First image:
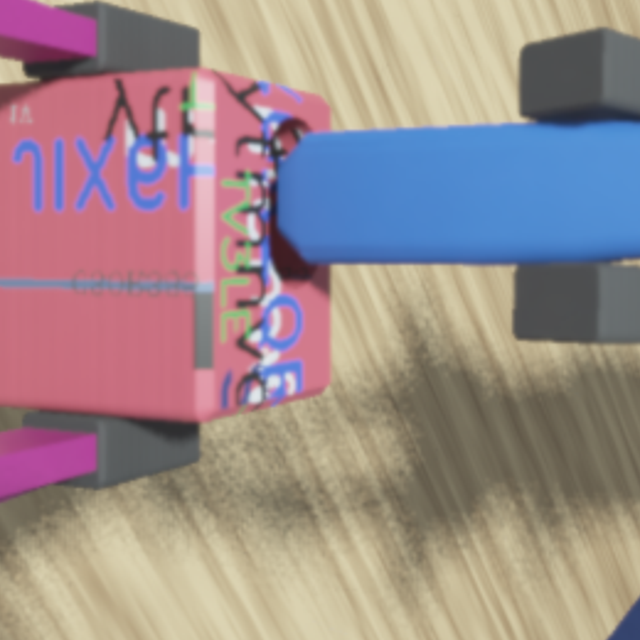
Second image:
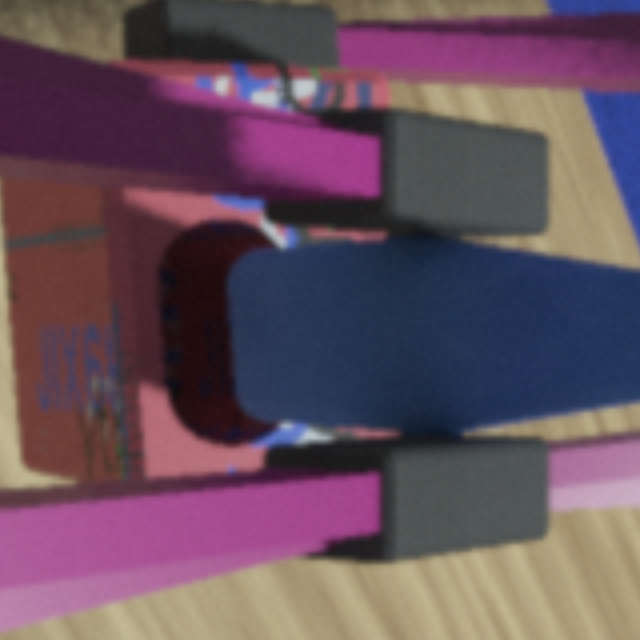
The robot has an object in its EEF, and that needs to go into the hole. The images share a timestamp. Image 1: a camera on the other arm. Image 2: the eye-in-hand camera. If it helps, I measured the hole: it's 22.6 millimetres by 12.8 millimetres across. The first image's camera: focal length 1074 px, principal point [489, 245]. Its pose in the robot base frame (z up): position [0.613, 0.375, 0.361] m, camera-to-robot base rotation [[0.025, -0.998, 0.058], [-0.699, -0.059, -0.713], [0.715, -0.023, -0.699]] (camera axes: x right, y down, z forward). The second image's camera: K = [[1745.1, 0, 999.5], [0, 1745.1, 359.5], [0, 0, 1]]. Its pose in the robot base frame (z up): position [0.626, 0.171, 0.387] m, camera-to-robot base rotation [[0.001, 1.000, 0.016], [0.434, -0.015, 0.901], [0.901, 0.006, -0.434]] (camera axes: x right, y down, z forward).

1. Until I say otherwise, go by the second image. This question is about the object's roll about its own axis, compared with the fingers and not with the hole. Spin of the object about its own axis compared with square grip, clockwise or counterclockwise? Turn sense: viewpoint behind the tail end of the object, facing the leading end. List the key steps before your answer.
Across its leading end, its midline runs from [250, 285] to [258, 385]
Square in the fingers, that would run from [254, 285] to [254, 386]
So it's rolled about 4° counterclockwise
Answer: counterclockwise

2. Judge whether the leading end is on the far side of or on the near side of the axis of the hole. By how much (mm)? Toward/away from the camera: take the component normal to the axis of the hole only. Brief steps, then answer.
The second image: leading end at [254, 335], hole at [230, 332]
The first image: leading end at [287, 198], hole at [295, 202]
Let g be the gap along the axis, d the offset away from the second image's camera, and s the offset downward in the second image
s ≈ 0.3 mm
In the second image it looks 2.2 mm out along the axis: 0.32 g + 0.95 d = 2.2
In the first image it looks -1.1 mm out along the axis: 0.84 g - 0.54 d + 0.06 s = -1.1
Solving: g = 0.1 mm, d = 2.3 mm
Answer: far side, 2.3 mm

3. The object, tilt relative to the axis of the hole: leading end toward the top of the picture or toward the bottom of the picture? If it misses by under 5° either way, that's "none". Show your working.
Leading end at [254, 335]
50 mm back along its center line: [488, 335]
If it were straight, that would be at [488, 335]
The difference has a component of 0.3 px toward the top of the picture
At about 12.83 px/mm, that's 0.3 / 12.83 = 0.0 mm
Its tail end leans asin(0.0 / 50) = 0° that way
Answer: none

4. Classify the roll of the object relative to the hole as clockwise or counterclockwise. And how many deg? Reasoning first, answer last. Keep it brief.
Across its leading end, its midline runs from [250, 285] to [258, 385]
Matched to the hole, that would run from [250, 285] to [258, 385]
So it's rolled about 0°
Answer: 0°
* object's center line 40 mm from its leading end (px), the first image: [584, 192]
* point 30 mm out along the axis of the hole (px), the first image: [509, 198]
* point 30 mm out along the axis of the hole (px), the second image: [354, 332]
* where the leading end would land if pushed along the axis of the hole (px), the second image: [253, 335]
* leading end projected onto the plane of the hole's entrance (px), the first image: [286, 198]

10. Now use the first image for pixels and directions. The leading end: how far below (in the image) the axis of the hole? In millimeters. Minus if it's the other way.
-0.5
